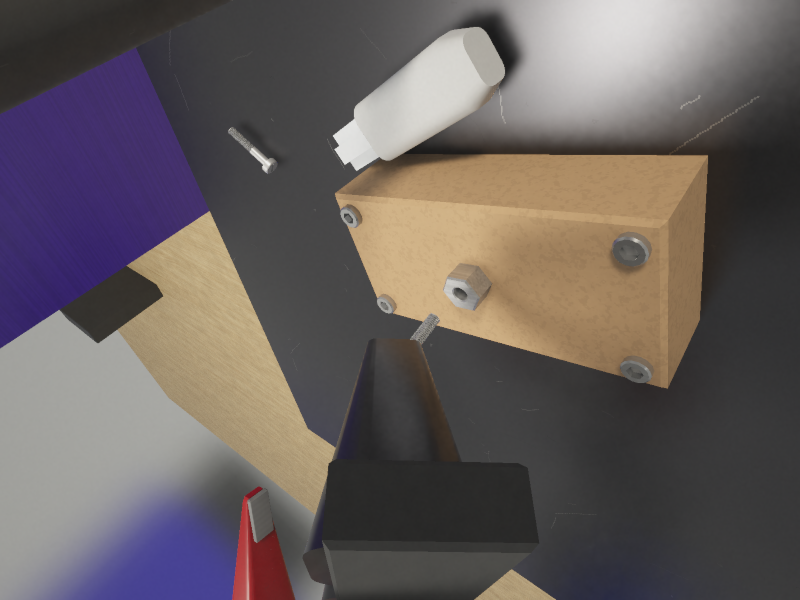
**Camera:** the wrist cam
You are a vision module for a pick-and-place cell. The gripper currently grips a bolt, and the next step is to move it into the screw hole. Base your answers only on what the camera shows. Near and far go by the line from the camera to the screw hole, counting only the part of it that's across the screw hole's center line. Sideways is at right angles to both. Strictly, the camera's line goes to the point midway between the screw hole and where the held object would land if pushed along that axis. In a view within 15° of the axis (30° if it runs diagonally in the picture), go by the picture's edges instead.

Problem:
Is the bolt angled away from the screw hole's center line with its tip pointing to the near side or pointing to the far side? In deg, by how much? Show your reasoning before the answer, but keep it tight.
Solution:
If it were straight, the bolt would be seen about 58° from end-on
It's seen about 63° from end-on
Its rear end leans 63 - 58 = 5° to the far side, so its tip points to the near side
=> Near side, 5 deg
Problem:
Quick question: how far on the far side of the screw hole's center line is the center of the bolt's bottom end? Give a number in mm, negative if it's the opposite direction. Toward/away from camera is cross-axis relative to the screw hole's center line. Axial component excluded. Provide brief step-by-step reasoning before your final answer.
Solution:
Tip at [434, 317], screw hole at [459, 294]
Gap along the axis ≈ 8.3 mm
Pushed straight in, it lands at [454, 295]
Its miss has a component of 4.2 px to the far side
Scale that way ≈ 2.48 px/mm
Offset = 4.2 / 2.48 = 1.7 mm
=> 1.7
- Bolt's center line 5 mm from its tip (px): [422, 332]
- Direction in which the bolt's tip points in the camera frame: [0.57, -0.69, 0.45]
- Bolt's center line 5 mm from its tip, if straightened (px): [422, 331]
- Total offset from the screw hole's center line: 1.9 mm
